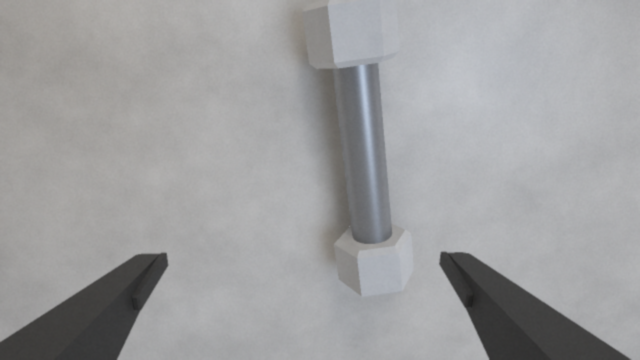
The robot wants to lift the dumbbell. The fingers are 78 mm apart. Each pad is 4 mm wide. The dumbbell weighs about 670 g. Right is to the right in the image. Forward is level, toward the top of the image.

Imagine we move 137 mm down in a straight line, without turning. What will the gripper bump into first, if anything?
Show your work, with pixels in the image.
Path of the gripper's tip: (305, 258) to (305, 143)
Height above the table: 137 mm to 0 mm
After 107 mm, a finger hits the dumbbell at (378, 160).
Answer: The dumbbell
